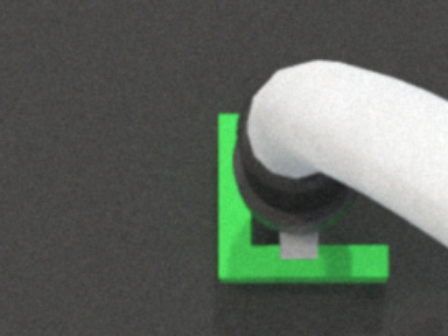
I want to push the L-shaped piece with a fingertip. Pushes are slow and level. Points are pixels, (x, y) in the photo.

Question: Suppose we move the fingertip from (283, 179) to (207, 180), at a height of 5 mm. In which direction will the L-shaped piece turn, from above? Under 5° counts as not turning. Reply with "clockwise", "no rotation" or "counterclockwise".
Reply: counterclockwise

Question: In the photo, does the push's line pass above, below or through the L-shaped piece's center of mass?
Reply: Above it

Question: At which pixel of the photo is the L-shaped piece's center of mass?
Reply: (273, 229)
